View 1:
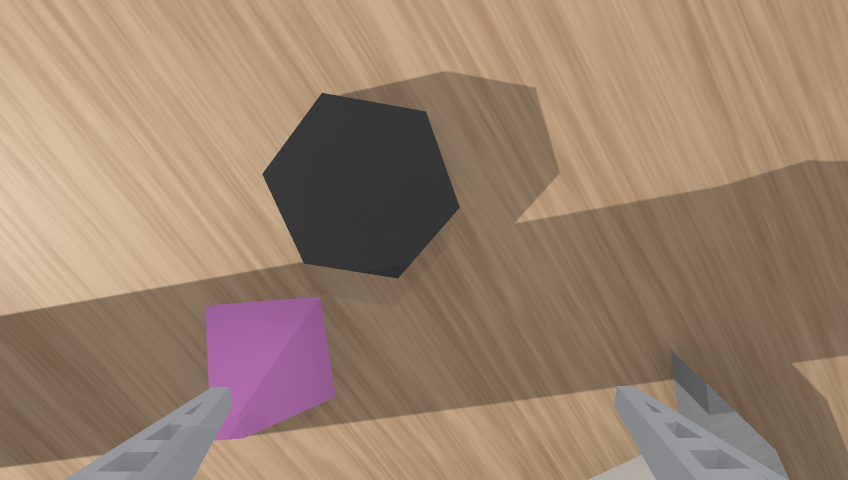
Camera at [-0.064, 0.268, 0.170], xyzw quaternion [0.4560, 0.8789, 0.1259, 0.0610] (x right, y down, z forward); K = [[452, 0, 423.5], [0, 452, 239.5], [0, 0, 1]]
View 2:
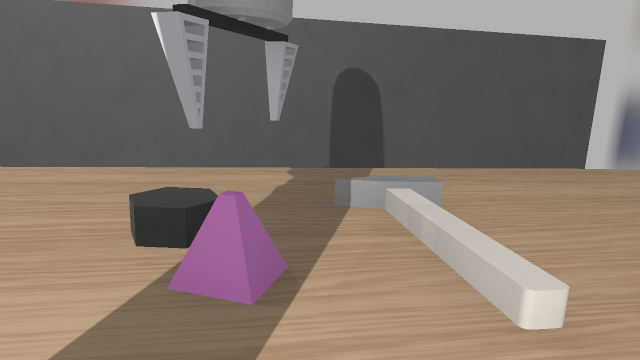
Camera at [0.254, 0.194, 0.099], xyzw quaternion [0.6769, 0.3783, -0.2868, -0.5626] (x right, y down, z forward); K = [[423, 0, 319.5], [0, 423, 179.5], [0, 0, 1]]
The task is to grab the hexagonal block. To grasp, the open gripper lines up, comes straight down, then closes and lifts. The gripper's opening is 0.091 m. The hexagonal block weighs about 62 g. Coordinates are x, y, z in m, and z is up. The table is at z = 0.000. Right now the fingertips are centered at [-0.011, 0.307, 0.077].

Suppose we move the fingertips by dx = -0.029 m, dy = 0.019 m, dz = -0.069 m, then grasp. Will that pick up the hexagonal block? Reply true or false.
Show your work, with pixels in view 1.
Open fingertips: [386, 253] and [627, 253]
Their height above the table: 0.008 m
Way in: a finger hits the hexagonal block at [382, 275].
Answer: false

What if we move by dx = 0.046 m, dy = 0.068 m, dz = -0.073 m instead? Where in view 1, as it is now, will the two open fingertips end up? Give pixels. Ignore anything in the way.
[384, 446] and [591, 445]

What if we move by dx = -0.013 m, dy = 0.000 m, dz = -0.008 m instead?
[268, 341] and [637, 340]

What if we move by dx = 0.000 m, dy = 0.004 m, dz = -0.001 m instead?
[248, 404] and [627, 402]
